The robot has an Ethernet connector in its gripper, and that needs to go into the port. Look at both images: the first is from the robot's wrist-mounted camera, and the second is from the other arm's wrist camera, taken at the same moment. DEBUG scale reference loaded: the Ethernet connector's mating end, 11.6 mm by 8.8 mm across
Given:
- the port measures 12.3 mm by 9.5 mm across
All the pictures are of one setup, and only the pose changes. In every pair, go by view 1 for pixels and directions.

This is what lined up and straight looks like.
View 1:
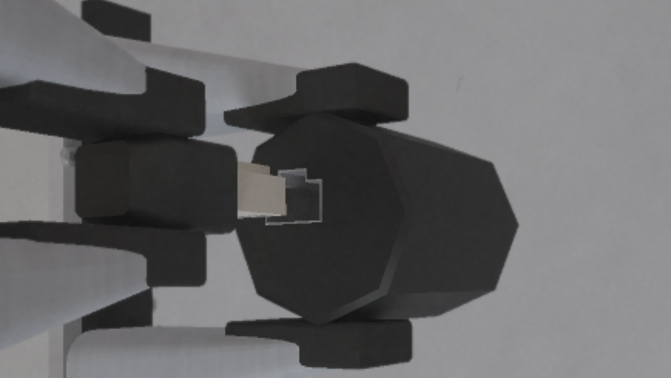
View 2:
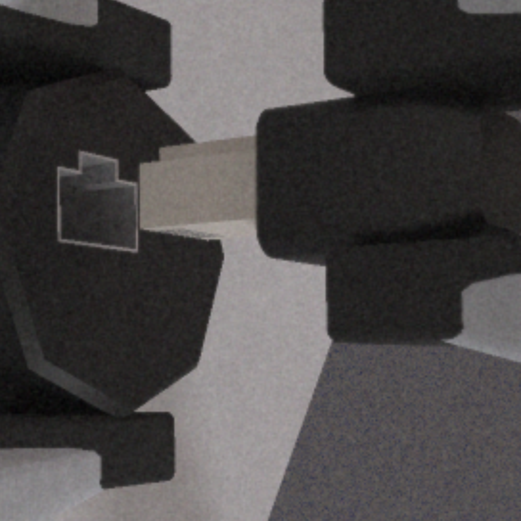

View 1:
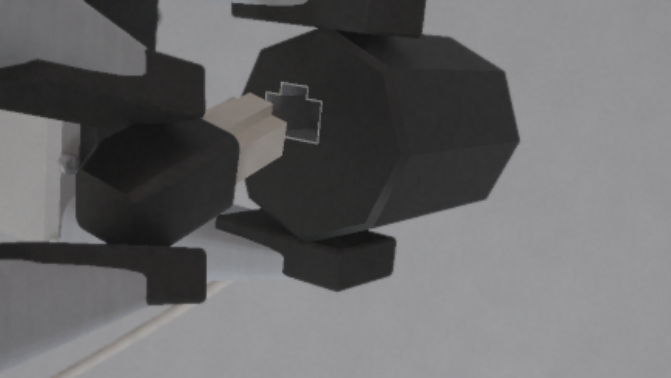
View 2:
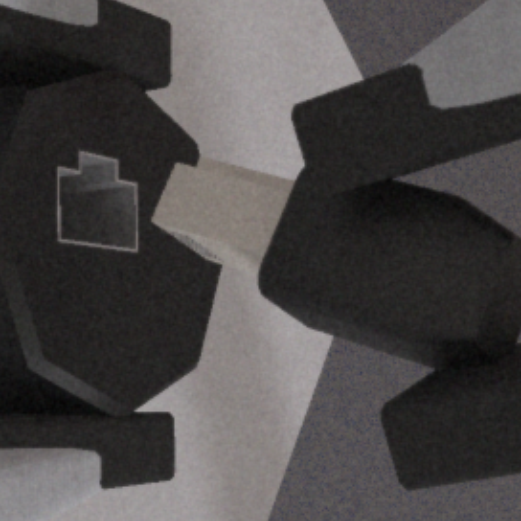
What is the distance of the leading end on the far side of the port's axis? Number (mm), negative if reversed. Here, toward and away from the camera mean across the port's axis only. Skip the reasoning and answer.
-1.1
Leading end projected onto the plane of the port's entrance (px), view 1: (297, 123)
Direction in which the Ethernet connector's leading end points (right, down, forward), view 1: [0.52, -0.43, 0.74]

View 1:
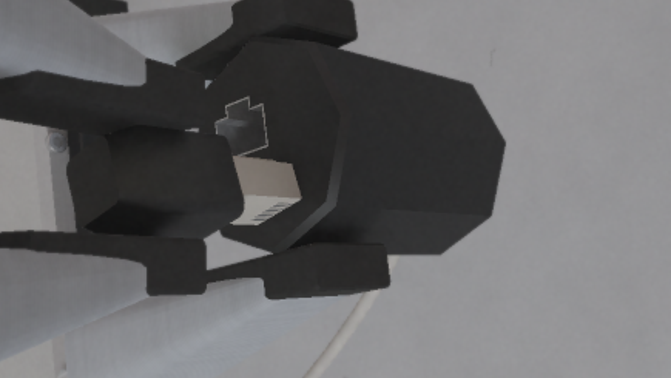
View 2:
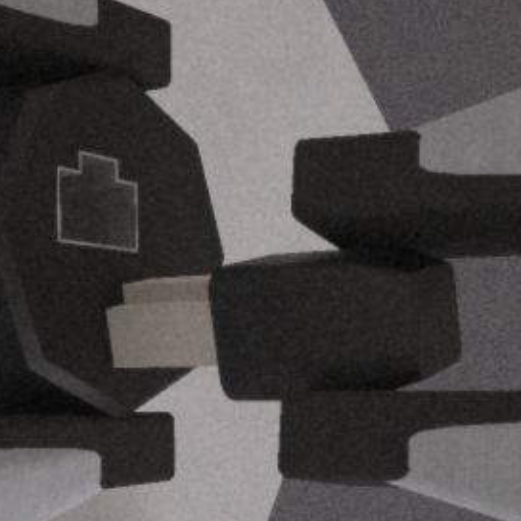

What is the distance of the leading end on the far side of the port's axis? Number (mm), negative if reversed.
-10.5
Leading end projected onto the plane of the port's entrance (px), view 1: (276, 194)
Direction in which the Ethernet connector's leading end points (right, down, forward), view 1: [0.63, 0.01, 0.77]

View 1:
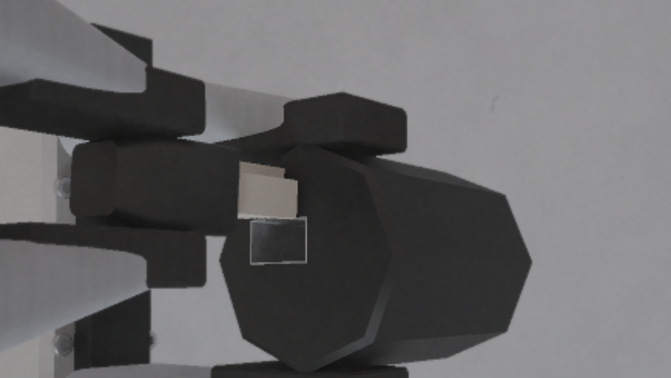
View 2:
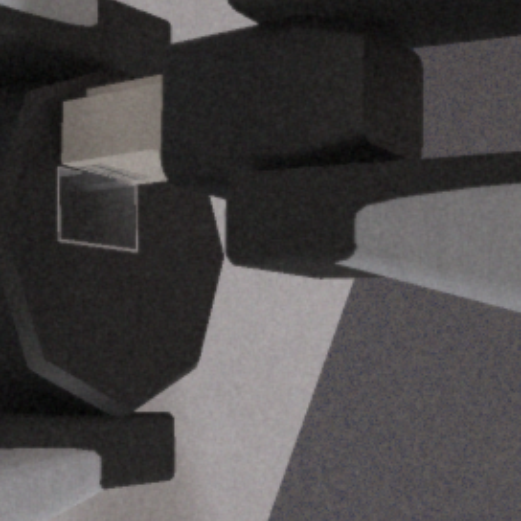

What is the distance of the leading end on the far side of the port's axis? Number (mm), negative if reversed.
+1.4
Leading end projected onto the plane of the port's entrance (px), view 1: (276, 200)
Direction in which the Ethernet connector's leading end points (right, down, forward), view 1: [0.62, 0.04, 0.78]

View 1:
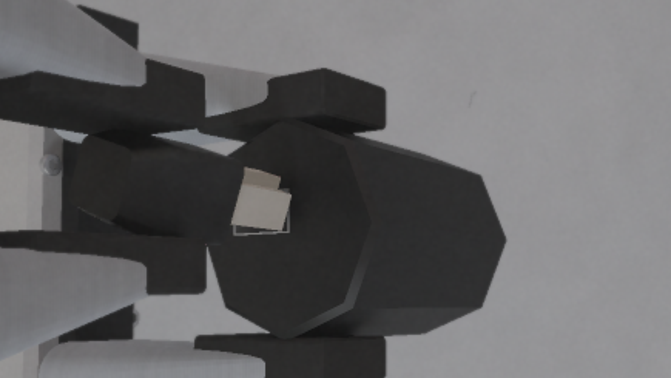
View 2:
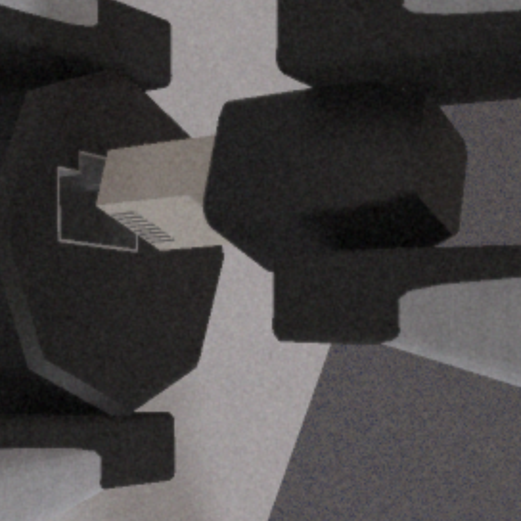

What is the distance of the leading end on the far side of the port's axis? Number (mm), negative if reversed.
-2.4
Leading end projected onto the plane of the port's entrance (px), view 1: (272, 205)
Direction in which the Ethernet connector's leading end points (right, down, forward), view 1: [0.54, 0.07, 0.84]
